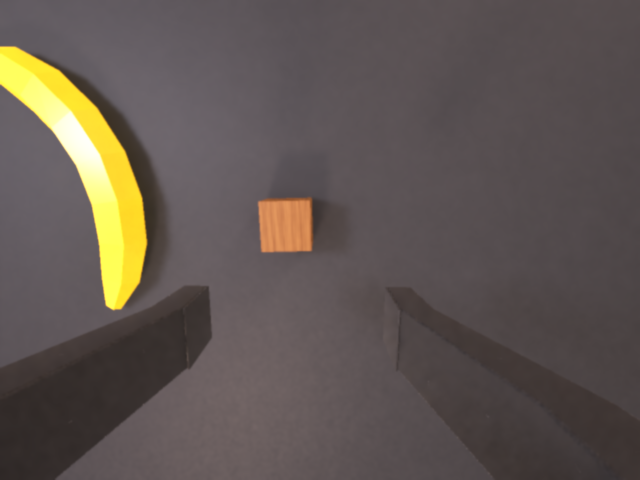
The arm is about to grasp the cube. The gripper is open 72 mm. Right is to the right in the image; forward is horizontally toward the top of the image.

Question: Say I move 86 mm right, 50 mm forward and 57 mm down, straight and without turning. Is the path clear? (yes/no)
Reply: yes

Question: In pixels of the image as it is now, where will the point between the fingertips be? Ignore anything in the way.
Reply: (457, 188)
